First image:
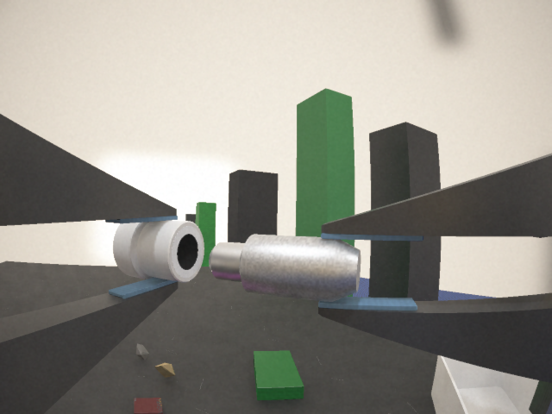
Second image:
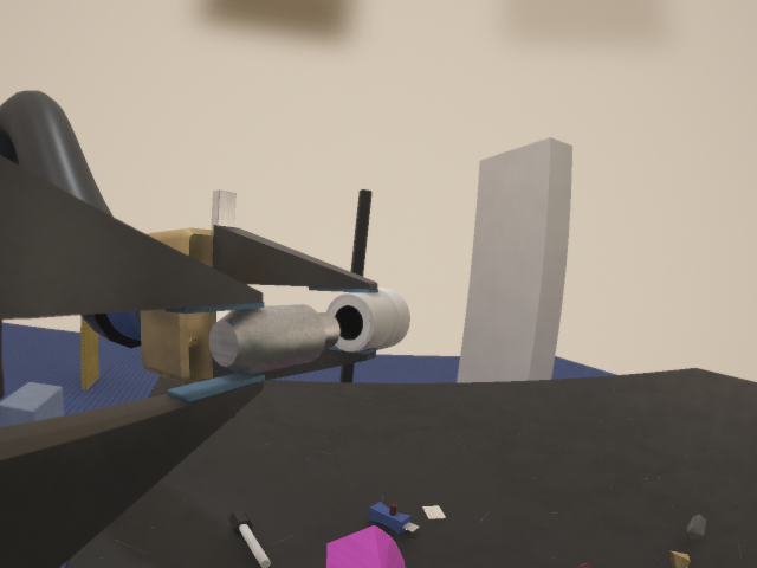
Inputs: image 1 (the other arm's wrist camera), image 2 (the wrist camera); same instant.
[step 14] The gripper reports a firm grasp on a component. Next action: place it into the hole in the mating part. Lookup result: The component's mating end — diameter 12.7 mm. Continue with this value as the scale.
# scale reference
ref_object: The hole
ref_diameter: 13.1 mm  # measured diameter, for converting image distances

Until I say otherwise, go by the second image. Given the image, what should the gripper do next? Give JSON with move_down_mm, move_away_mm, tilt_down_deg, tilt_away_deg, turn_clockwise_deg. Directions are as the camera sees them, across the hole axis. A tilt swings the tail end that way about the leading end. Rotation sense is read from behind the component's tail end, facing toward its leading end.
{"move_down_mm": -1.5, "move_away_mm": -0.7, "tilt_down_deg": 1, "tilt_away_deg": 0, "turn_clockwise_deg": 0}
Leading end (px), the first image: (215,260)
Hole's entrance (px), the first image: (188,252)
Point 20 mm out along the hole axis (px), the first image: (237,257)
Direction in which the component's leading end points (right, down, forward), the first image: [-0.93, -0.01, 0.37]
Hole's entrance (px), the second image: (348,322)
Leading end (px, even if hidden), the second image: (328,330)
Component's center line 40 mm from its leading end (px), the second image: (242,341)
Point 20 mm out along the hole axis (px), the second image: (315,327)
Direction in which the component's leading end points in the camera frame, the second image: [0.52, 0.01, 0.86]
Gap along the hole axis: 12.0 mm
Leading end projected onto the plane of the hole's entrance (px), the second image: (347,327)
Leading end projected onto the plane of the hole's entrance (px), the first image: (187,256)
